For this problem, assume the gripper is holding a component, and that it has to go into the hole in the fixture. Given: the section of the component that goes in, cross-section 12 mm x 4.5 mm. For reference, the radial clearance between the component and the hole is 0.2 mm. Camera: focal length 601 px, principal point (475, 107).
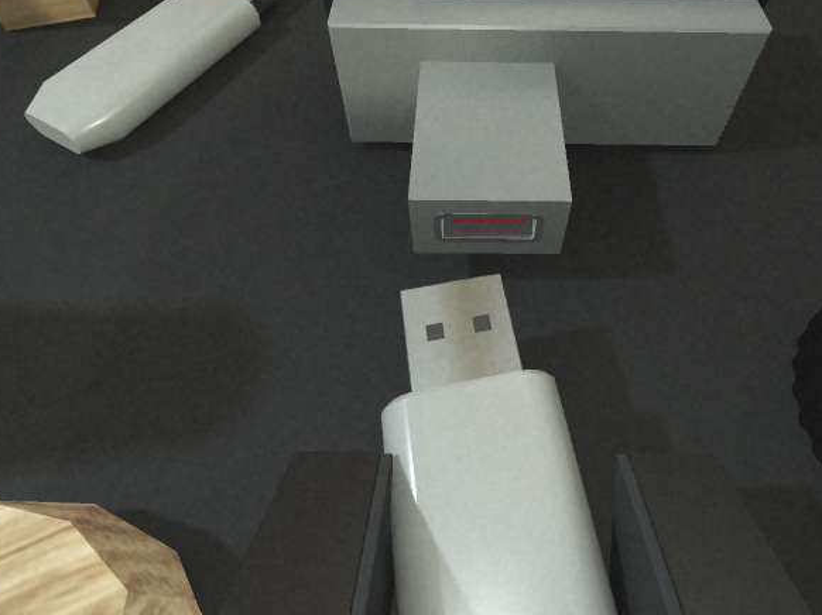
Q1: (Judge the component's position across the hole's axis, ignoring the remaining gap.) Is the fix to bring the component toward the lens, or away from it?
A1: Away from the lens, 0.9 mm.
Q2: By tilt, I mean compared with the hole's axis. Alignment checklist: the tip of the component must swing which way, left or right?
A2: right
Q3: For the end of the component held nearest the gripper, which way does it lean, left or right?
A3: right
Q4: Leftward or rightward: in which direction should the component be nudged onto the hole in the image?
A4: Rightward
